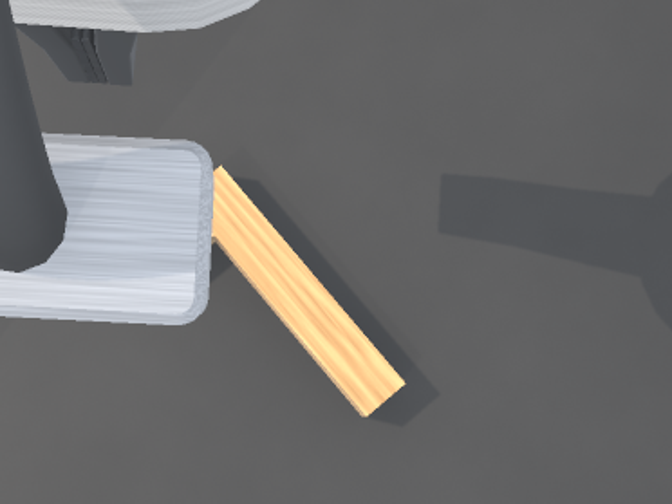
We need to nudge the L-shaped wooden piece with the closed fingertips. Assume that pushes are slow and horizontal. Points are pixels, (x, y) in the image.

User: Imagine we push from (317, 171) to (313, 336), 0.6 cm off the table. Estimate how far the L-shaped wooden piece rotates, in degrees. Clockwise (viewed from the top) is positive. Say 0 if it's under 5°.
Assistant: 24
